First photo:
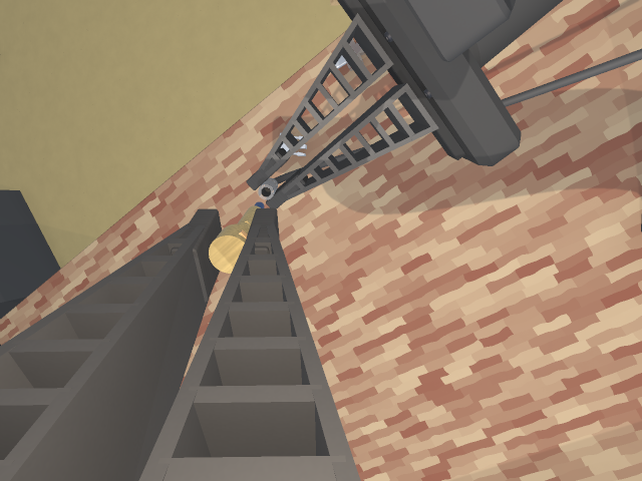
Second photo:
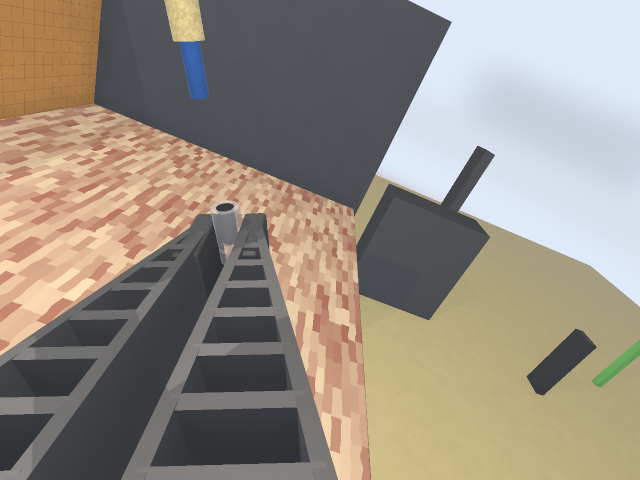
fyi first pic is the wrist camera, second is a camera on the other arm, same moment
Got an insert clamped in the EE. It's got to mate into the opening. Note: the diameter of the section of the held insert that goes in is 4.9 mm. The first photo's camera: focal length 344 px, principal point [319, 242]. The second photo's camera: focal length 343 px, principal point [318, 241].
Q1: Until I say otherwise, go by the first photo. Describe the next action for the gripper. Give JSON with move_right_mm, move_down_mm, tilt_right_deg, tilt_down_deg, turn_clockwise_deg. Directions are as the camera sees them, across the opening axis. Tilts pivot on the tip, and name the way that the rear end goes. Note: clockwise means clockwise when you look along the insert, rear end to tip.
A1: {"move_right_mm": -1.7, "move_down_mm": 0.3, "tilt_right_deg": 0, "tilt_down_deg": 0, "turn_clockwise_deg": 0}
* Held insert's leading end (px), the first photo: [259, 206]
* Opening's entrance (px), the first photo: [266, 192]
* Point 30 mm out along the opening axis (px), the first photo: [257, 204]
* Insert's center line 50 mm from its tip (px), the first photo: [238, 240]
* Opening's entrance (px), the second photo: [224, 207]
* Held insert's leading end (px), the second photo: [200, 97]
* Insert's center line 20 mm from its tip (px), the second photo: [183, 9]
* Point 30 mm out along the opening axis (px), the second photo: [208, 115]
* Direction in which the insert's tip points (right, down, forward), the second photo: [0.01, 0.82, 0.57]
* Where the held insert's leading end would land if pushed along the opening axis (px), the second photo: [221, 209]
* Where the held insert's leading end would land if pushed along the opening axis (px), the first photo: [268, 191]
